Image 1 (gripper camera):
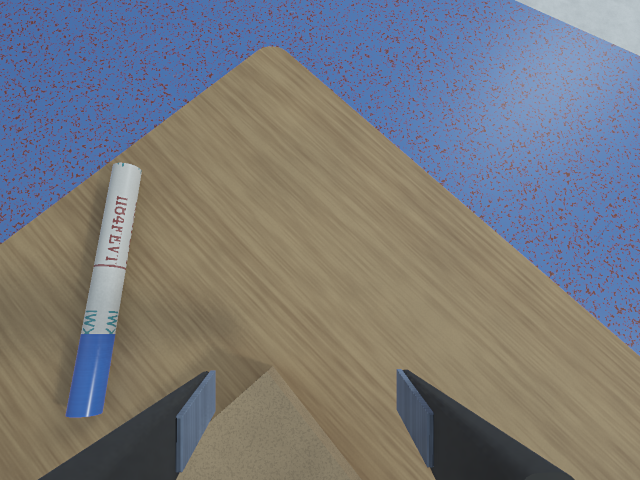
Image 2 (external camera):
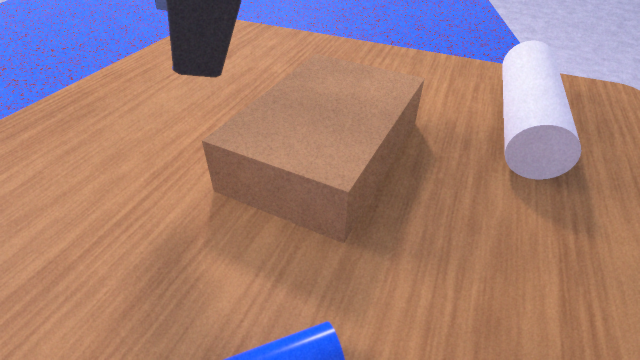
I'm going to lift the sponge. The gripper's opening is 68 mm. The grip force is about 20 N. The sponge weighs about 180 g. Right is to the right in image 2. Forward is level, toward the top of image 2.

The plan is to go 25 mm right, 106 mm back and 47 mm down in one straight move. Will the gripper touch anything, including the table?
No
